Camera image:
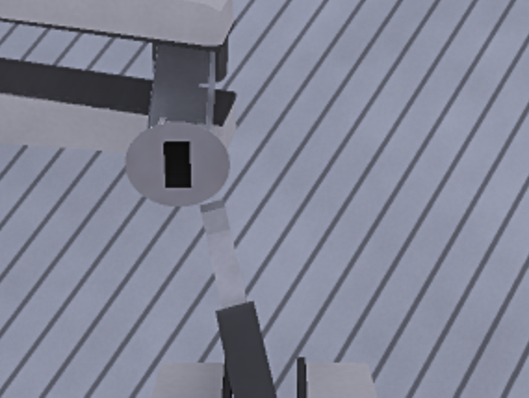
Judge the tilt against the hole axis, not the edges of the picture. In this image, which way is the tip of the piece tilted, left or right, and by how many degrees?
Left, 11 degrees
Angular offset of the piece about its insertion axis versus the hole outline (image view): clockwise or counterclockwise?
counterclockwise
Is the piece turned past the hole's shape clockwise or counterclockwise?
counterclockwise
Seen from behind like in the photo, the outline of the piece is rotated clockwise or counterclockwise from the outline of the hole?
counterclockwise
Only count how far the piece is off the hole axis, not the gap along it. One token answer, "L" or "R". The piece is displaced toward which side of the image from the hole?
R
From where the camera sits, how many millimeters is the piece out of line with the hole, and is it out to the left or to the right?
4.4 mm, to the right
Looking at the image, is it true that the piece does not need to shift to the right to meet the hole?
Yes
